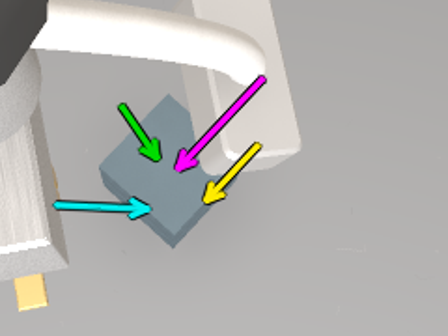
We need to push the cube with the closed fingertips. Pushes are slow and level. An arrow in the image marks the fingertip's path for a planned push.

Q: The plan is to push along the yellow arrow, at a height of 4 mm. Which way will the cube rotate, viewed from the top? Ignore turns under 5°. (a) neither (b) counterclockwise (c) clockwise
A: c
